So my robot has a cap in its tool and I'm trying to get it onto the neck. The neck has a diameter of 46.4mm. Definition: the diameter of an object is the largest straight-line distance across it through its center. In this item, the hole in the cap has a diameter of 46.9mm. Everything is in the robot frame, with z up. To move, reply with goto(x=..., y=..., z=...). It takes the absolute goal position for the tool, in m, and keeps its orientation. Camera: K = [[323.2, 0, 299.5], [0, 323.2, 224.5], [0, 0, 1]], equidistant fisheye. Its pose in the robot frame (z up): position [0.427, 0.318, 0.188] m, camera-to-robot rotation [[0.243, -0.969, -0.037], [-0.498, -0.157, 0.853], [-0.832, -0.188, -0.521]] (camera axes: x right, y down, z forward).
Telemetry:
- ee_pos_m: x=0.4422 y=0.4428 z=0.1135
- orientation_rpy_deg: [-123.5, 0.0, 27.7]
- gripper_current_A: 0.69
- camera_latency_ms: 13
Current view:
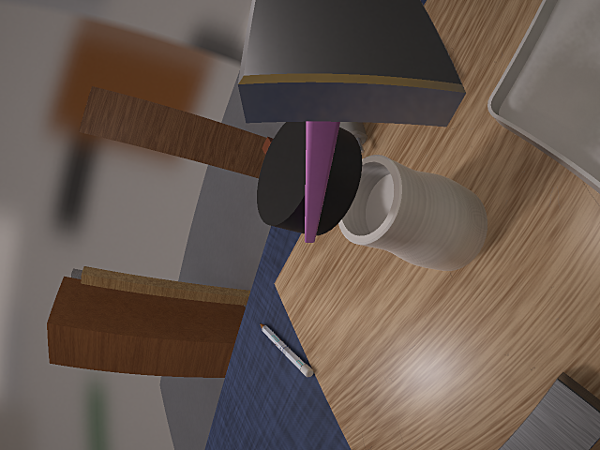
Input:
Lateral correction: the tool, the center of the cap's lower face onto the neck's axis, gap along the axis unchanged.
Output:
goto(x=0.4407, y=0.4421, z=0.1135)
